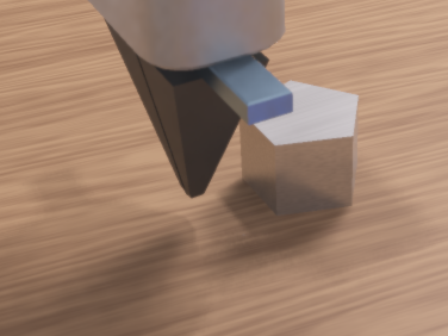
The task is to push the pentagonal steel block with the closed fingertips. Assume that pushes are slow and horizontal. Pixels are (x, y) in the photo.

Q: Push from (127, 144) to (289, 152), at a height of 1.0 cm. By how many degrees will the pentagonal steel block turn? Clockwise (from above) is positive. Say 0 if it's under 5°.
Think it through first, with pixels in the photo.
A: In the photo, it goes mostly right.
The center of mass is at (303, 147). Projected to the push's height, it's at (303, 153).
The push's line passes through the center of mass.
Pushing right, through the center of mass, slides it with almost no turn.
Answer: 0
